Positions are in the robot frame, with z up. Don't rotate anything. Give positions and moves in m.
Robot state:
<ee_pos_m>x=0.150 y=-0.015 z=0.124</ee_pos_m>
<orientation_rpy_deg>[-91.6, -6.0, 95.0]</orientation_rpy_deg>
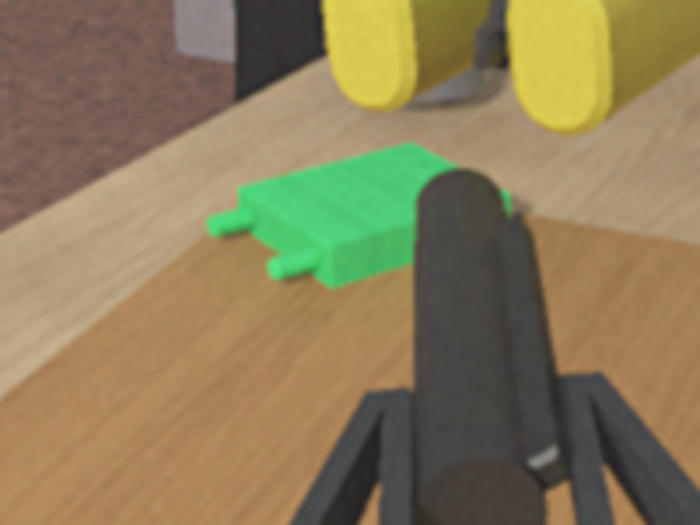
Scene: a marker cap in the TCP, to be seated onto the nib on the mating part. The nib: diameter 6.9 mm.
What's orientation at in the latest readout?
[-91.6, -6.0, 95.0]

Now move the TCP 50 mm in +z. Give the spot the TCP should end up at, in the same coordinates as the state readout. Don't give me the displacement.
x=0.150 y=-0.015 z=0.174
